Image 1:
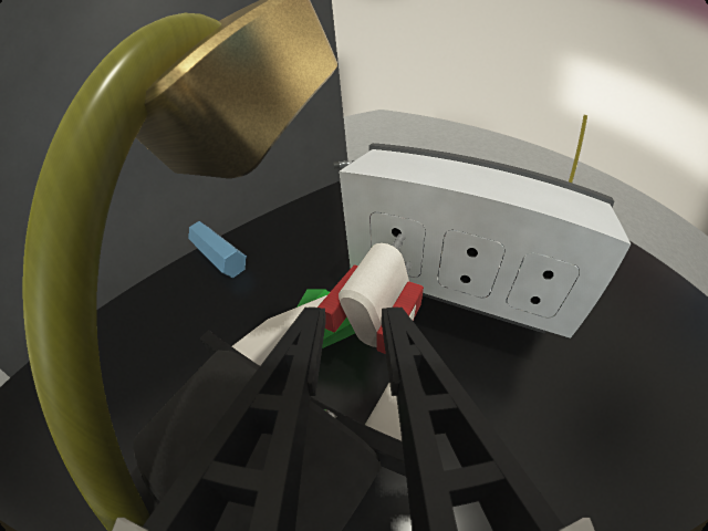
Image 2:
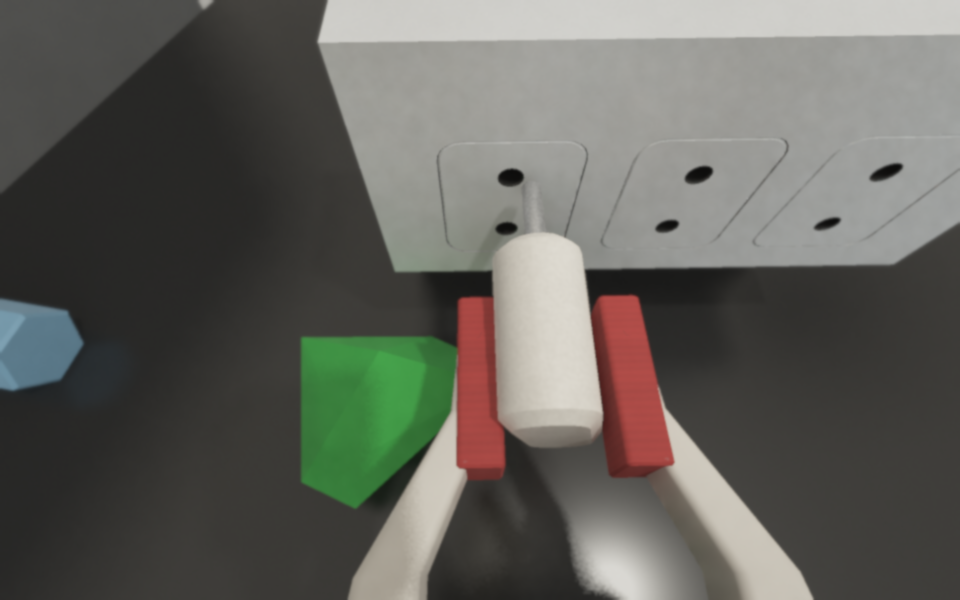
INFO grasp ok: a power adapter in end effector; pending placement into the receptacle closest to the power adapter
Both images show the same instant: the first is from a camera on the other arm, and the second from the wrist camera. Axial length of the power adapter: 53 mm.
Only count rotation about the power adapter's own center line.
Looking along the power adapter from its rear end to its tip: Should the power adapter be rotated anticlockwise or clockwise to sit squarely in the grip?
Clockwise
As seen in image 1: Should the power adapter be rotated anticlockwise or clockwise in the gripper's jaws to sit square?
Clockwise
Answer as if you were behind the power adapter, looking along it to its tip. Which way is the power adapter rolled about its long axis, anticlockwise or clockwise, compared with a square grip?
Anticlockwise
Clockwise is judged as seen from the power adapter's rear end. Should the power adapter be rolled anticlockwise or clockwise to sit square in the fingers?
Clockwise
